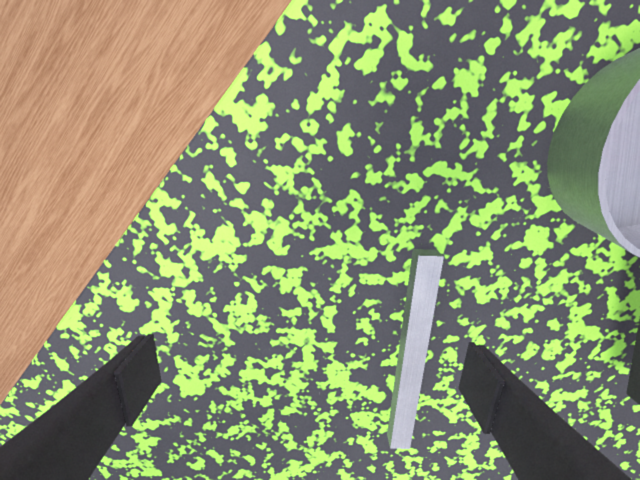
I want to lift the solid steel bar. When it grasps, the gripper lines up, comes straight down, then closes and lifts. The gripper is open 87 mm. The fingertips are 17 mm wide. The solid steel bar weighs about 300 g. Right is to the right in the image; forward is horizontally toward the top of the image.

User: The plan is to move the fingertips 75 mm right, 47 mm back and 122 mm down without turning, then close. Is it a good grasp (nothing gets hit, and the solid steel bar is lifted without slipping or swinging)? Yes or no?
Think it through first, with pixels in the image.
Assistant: Open fingertips: [360, 294] and [479, 297]
Their height above the table: 5 mm
Way in: clear.
The fingers overlap it by 8 mm from their tips.
Width at the pads: 16 mm
Once gripped, the pads press on it head-on.
Weight: about 300 g
Center of mass: [411, 358], 54 mm horizontally from the middle of where it's gripped
The pads can hold that.
Answer: Yes

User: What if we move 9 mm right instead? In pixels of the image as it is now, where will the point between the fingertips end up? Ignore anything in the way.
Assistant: [343, 361]

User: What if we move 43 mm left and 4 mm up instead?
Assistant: [152, 372]

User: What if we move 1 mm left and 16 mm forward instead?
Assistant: [308, 314]

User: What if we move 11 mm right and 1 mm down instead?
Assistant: [349, 359]

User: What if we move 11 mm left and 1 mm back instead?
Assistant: [274, 365]

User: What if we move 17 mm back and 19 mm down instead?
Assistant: [312, 362]

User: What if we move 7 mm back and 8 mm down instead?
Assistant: [312, 362]
